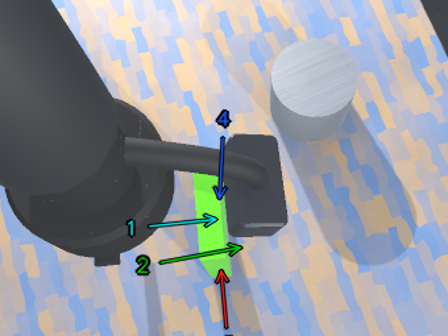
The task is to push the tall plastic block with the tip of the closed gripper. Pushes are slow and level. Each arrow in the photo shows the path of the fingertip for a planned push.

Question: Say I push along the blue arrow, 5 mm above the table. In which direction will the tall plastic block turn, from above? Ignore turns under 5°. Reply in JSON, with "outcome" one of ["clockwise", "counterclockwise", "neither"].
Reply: {"outcome": "neither"}
